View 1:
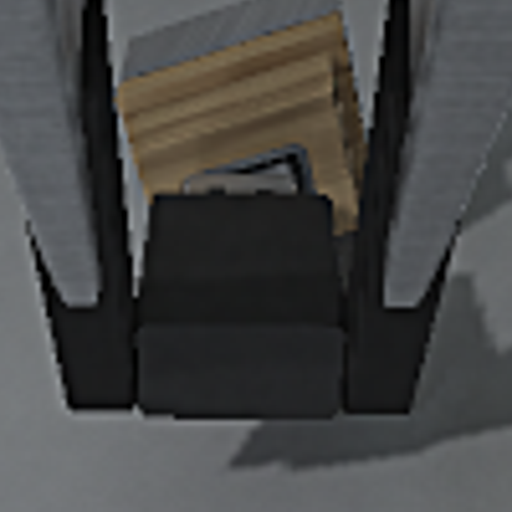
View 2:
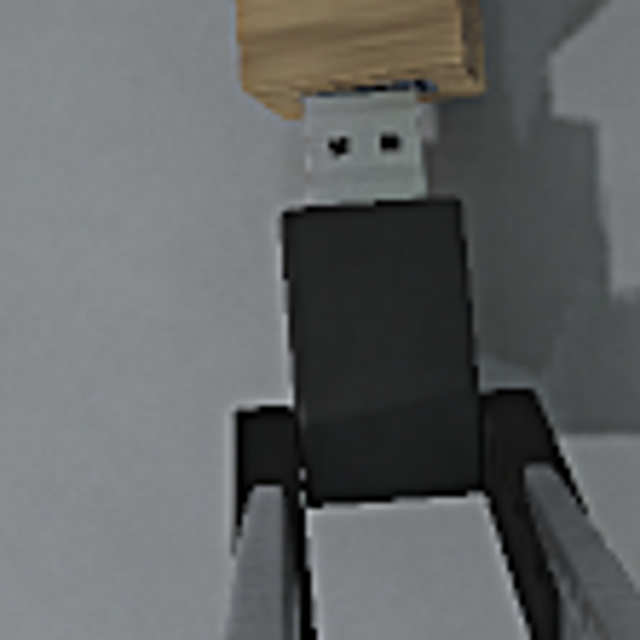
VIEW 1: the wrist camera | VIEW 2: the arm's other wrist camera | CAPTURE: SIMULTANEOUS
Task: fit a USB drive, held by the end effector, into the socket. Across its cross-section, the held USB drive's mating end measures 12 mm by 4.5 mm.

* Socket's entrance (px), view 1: [248, 191]
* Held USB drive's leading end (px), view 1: [240, 193]
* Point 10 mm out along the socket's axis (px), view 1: [248, 225]
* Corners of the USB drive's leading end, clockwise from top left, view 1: [186, 172], [295, 172], [293, 214], [187, 213]
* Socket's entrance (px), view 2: [367, 93]
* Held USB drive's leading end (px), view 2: [359, 96]
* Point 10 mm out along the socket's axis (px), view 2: [375, 187]
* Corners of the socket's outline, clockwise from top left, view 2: [303, 96], [422, 80], [431, 90], [316, 106]
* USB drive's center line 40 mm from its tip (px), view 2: [391, 474]
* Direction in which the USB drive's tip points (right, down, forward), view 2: [-0.08, -0.99, 0.06]
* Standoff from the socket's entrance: 0 mm
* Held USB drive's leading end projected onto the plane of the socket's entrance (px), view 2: [358, 94]
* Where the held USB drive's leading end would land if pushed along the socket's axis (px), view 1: [240, 192]
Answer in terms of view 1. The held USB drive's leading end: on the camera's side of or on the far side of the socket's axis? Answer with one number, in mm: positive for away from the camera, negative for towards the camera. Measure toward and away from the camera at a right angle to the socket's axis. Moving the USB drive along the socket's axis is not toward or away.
0
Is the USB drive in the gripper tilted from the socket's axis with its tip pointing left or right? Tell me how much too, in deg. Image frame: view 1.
0°
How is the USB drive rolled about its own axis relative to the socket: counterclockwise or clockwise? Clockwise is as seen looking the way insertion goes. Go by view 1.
Clockwise
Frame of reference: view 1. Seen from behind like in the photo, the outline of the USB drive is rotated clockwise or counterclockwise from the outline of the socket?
clockwise
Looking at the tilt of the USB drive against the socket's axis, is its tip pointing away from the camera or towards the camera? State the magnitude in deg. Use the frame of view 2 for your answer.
0°
